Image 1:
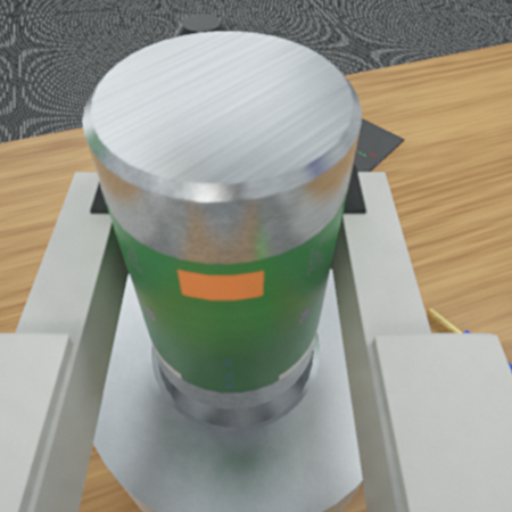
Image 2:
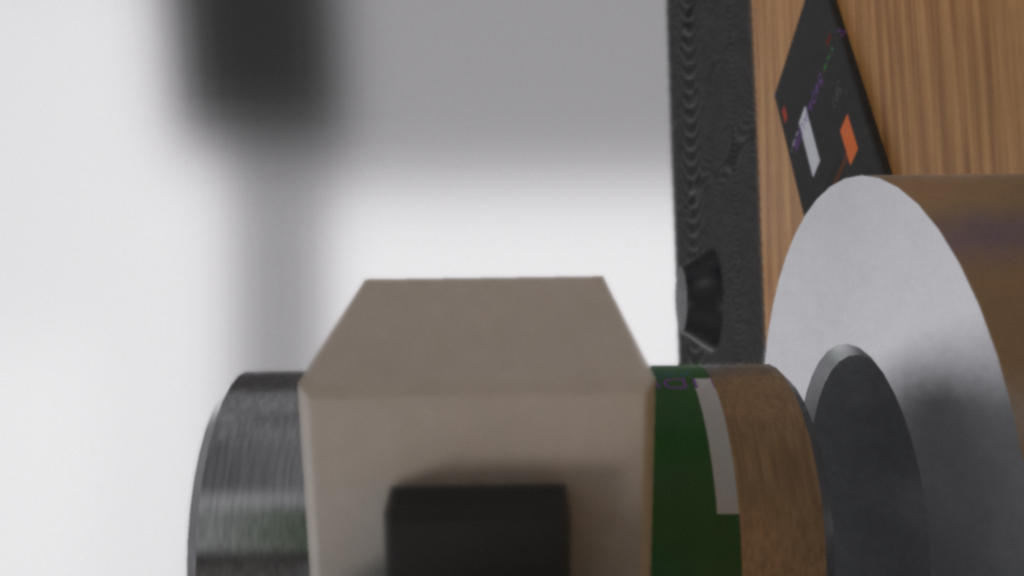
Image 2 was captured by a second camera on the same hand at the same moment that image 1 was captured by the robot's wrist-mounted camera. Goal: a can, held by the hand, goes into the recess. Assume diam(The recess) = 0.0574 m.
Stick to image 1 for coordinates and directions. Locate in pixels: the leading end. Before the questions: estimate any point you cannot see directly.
(234, 328)
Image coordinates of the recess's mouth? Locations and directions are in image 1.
(235, 342)
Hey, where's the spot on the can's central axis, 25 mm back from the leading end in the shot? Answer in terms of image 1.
(232, 288)
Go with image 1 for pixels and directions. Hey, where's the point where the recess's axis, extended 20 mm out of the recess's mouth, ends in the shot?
(234, 314)
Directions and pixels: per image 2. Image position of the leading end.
(783, 521)
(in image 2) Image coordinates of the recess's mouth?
(851, 517)
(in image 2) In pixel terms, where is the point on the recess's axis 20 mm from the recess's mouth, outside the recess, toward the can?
(738, 519)
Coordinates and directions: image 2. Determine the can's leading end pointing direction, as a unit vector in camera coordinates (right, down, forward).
[1.00, -0.01, 0.01]
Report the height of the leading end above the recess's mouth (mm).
12.3
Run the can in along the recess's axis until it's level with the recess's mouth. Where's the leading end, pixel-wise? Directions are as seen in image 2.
(853, 520)
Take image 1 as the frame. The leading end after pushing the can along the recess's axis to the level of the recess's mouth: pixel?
(235, 344)
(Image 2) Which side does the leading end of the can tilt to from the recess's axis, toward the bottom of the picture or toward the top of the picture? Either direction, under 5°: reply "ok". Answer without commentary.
ok
